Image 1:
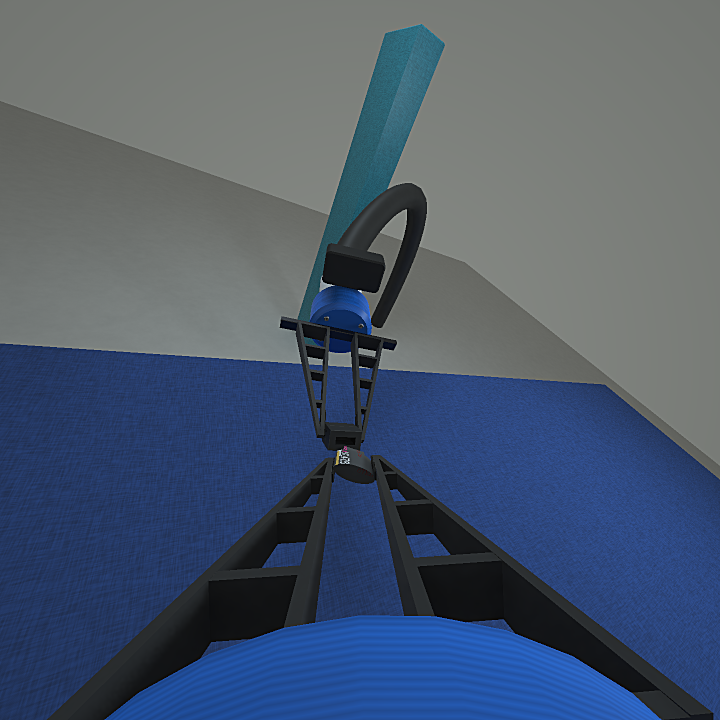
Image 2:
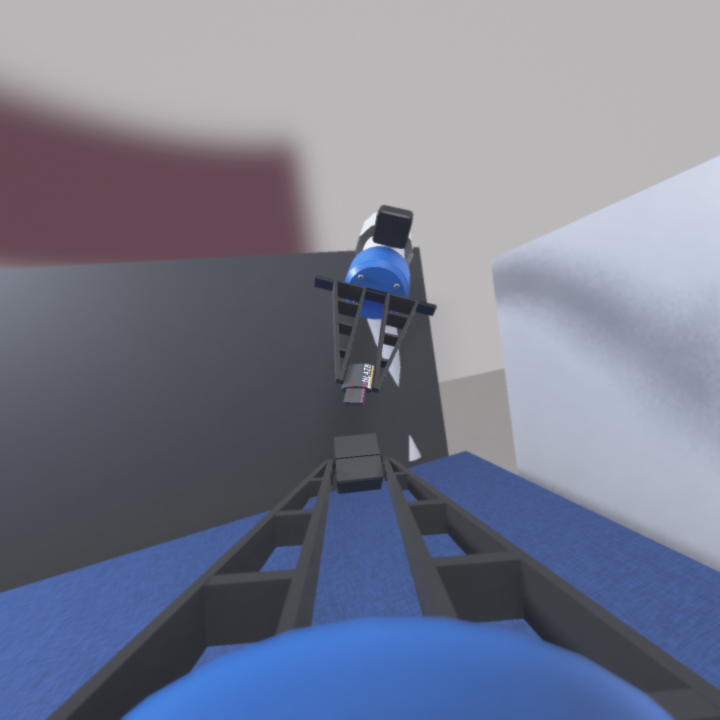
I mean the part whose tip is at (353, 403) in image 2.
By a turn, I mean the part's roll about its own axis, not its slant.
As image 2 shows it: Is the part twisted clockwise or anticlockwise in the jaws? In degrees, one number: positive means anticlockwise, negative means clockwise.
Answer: 20
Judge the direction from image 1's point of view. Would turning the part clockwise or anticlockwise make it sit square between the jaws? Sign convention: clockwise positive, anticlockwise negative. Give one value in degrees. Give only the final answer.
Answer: -20
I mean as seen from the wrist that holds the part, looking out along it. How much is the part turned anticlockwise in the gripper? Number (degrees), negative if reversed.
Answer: -20
